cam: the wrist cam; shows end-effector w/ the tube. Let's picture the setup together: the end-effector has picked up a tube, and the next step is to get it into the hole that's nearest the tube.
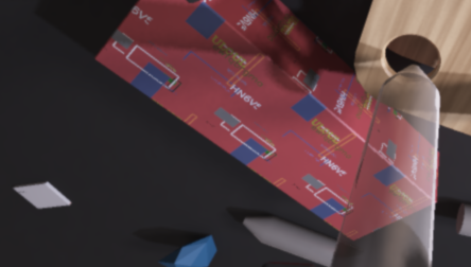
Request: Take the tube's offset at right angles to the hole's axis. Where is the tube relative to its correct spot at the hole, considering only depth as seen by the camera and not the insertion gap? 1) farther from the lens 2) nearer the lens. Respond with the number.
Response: 2
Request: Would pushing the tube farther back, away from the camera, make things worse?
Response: No
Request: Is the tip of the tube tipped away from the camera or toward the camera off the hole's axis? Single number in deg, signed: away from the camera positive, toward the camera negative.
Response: 2
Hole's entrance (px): (410, 60)
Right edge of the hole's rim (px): (438, 65)
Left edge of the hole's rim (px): (383, 55)
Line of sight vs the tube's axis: 31 degrees
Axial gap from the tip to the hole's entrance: 9 mm
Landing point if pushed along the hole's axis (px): (415, 57)
